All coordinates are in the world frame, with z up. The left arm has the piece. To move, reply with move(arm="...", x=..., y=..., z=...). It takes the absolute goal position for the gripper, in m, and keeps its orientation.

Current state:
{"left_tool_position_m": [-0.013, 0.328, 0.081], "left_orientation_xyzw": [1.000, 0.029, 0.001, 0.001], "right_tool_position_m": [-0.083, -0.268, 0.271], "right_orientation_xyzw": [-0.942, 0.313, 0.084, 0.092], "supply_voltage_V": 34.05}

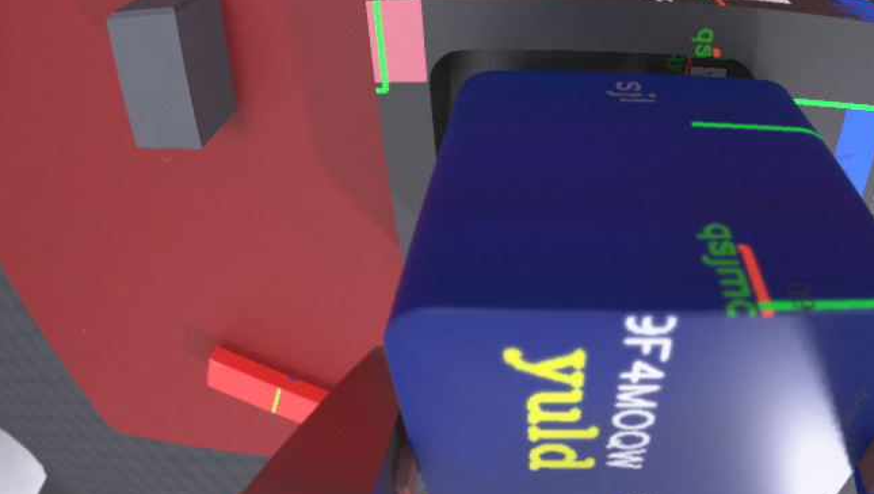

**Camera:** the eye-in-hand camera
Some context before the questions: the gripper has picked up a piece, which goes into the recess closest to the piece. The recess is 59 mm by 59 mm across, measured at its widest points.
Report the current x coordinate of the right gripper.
-0.083
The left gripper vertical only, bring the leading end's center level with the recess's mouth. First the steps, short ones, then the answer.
Now at [-0.013, 0.328, 0.081]
Move by [0.000, 0.000, -0.007]
x: -0.013 + 0.000 = -0.013
y: 0.328 + 0.000 = 0.328
z: 0.081 - 0.007 = 0.074
Answer: move(arm="left", x=-0.013, y=0.328, z=0.074)
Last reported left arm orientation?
[1.000, 0.029, 0.001, 0.001]
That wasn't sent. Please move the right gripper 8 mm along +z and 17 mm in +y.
move(arm="right", x=-0.083, y=-0.251, z=0.279)
